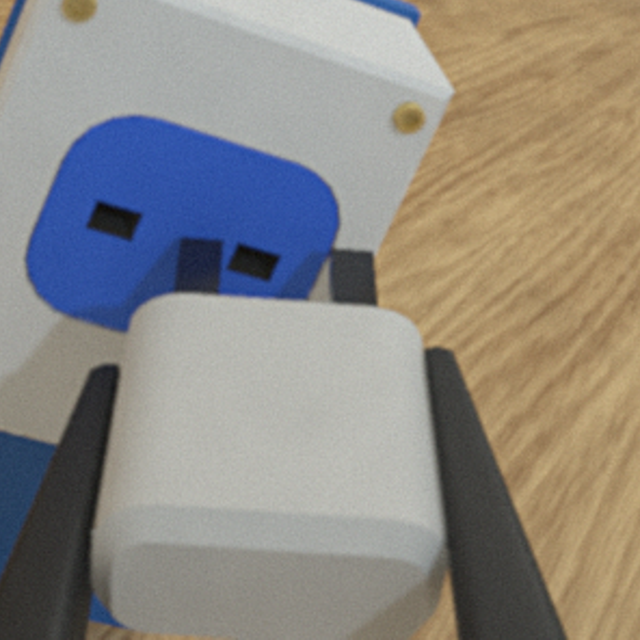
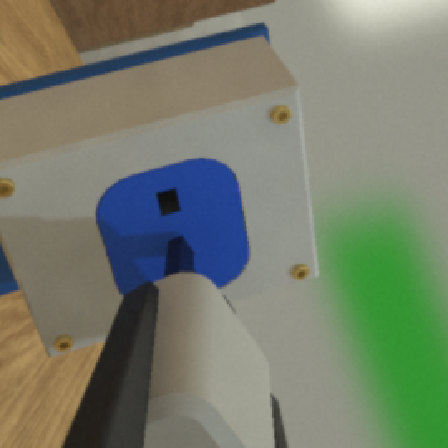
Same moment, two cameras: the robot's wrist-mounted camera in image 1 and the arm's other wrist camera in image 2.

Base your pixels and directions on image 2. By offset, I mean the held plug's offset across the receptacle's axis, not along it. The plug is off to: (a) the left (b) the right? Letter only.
b
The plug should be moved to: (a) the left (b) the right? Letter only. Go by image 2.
a
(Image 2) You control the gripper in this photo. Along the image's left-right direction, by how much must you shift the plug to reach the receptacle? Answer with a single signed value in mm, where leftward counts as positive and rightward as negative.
+3.6 mm
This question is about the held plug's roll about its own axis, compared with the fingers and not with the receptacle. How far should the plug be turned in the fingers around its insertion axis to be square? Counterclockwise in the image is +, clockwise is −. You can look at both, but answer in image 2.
10°
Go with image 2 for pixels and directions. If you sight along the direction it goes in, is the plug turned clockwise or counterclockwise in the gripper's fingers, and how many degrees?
Clockwise, 10 degrees
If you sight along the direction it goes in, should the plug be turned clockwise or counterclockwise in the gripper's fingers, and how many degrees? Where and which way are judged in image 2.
Counterclockwise, 10 degrees
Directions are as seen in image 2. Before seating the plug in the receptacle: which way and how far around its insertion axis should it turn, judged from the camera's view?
clockwise 19°
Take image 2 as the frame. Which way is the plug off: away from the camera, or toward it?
away
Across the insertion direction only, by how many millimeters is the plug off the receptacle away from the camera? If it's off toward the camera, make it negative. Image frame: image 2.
+12.8 mm
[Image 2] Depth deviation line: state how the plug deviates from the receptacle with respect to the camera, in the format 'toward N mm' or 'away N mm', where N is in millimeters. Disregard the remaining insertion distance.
away 12.8 mm
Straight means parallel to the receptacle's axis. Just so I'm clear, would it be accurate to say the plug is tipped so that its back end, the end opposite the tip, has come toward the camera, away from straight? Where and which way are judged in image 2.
Yes
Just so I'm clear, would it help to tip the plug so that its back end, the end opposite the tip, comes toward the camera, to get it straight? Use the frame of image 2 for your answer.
No
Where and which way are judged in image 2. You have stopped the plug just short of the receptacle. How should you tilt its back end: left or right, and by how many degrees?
Right, 13°
